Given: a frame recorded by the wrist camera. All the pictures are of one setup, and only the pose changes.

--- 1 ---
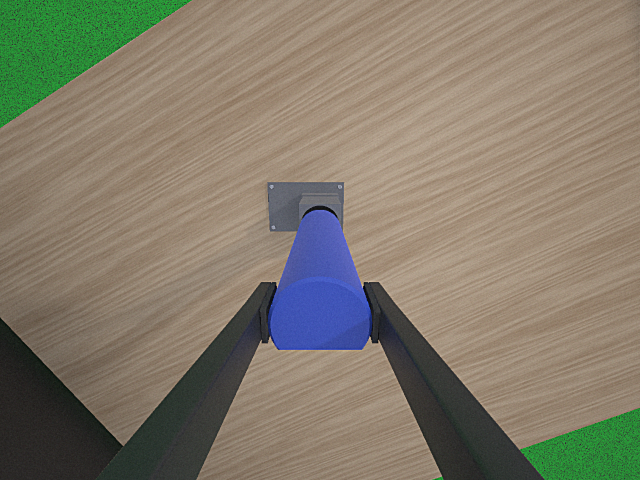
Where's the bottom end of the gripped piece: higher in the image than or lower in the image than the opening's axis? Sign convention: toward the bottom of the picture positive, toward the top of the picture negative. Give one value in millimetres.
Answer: 0

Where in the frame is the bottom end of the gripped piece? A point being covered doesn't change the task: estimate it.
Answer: (320, 230)

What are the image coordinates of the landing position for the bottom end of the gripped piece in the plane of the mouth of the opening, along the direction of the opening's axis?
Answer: (320, 224)

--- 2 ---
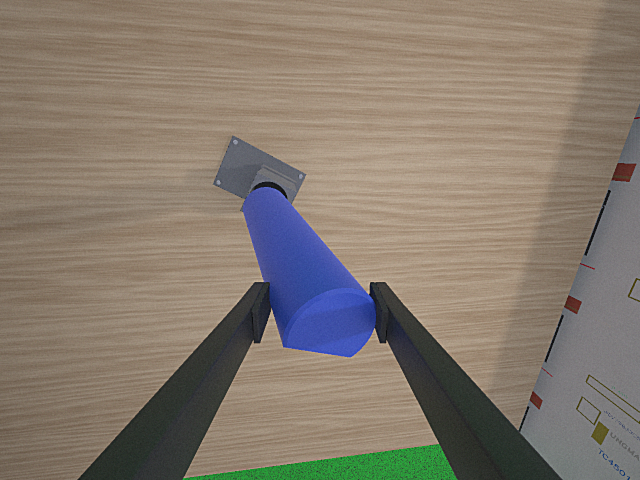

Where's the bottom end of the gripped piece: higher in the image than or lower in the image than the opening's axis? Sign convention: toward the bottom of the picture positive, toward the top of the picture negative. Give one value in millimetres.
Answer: 0

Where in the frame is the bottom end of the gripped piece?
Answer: (265, 208)

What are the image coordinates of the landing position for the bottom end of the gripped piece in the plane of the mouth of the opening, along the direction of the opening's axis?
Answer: (268, 201)

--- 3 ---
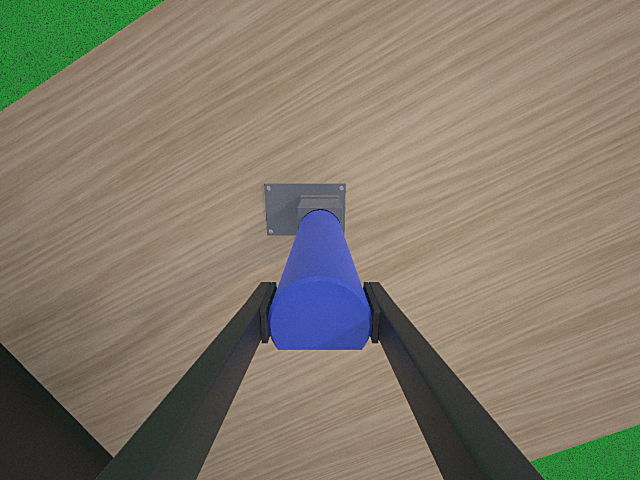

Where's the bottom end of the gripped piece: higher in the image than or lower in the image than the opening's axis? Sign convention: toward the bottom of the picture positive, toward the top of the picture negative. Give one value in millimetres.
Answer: 0

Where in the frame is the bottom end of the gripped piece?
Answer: (320, 230)

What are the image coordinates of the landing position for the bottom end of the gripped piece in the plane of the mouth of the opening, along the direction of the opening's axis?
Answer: (320, 229)

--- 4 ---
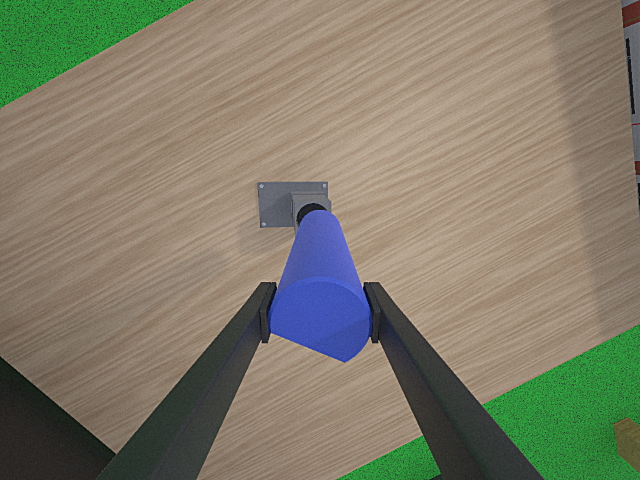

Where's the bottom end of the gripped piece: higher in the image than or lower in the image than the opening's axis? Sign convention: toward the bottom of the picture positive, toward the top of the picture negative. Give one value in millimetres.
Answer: -3

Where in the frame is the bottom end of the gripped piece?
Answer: (319, 230)

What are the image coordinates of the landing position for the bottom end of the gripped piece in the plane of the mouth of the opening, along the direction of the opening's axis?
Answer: (313, 217)
